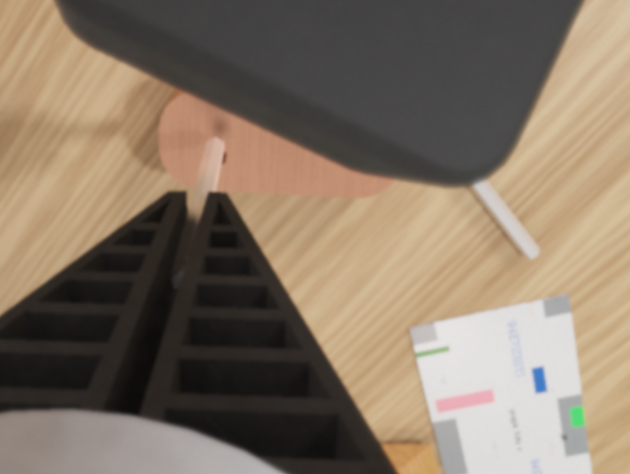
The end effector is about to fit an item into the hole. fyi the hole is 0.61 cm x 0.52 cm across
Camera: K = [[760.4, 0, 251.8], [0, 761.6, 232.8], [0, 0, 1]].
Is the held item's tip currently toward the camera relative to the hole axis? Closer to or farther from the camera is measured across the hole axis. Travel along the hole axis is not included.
yes
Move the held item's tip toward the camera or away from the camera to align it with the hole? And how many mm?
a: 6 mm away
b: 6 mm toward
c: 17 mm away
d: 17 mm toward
a
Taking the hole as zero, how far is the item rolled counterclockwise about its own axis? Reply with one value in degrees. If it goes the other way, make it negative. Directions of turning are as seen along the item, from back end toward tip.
+2.1
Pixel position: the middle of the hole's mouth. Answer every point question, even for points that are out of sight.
(216, 157)
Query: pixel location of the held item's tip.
(215, 145)
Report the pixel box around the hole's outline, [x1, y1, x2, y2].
[207, 148, 225, 166]
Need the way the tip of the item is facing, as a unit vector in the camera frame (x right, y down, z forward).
[0.04, -0.46, 0.89]
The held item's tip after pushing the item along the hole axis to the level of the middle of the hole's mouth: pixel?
(217, 136)
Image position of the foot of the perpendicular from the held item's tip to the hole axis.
(214, 167)
